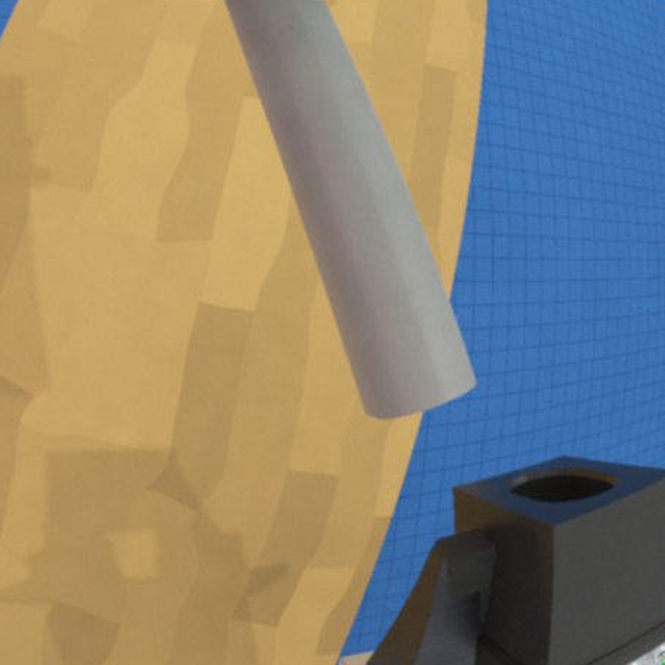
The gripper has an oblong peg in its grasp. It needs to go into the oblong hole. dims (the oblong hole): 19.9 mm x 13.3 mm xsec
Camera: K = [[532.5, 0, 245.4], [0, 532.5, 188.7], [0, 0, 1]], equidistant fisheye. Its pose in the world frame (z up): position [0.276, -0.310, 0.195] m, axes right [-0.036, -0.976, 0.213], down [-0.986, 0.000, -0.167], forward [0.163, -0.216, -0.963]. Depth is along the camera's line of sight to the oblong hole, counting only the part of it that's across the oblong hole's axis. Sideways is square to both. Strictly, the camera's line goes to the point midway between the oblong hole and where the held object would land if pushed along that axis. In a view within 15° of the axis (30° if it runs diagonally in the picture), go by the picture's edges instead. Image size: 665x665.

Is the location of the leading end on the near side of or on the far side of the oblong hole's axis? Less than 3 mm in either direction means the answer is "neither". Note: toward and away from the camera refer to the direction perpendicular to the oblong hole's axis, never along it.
near side
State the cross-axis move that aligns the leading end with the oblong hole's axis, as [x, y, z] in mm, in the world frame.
[-0.7, -27.9, -4.0]
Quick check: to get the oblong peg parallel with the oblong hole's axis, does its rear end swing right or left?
right
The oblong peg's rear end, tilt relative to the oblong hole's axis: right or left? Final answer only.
left
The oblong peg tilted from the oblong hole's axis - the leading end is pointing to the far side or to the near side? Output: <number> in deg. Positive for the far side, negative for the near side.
6
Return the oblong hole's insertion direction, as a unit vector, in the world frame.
[-0.99, 0.00, 0.17]
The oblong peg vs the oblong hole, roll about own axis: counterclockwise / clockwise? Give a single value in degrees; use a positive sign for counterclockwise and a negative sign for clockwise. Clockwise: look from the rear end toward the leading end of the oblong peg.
-4
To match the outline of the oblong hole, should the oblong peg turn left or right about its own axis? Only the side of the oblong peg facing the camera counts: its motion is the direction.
right
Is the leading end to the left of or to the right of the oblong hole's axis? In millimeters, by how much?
19.7 mm left
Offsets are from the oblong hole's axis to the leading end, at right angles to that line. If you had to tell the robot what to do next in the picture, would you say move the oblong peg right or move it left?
I'd say move it right.
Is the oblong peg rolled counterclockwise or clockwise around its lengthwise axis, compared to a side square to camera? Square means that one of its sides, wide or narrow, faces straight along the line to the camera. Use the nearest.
counterclockwise
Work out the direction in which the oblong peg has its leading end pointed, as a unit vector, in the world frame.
[-0.96, -0.21, 0.21]
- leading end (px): [417, 398]
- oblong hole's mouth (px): [560, 483]
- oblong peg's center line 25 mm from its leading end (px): [357, 219]
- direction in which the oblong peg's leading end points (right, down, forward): [0.29, 0.91, -0.31]
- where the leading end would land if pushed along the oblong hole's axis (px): [427, 541]
